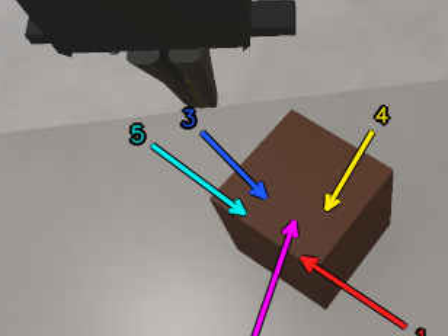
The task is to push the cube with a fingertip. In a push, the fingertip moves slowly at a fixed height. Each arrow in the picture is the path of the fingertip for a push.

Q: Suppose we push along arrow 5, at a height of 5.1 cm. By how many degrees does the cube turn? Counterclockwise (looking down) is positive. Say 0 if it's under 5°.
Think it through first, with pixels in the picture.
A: The push goes from (153, 146) to (243, 212).
In the picture, it goes mostly right.
The center of mass is at (309, 212). Projected to the push's height, it's at (304, 193).
The push's line passes below the center of mass.
Pushing right, below the center of mass, turns it counterclockwise.
Answer: 21
